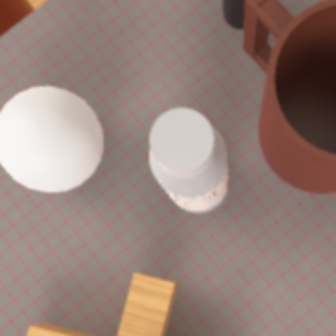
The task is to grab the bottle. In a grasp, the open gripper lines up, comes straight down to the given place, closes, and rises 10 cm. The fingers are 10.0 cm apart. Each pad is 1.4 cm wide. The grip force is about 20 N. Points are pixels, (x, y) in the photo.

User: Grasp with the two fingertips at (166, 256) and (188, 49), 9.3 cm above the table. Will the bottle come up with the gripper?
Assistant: Yes
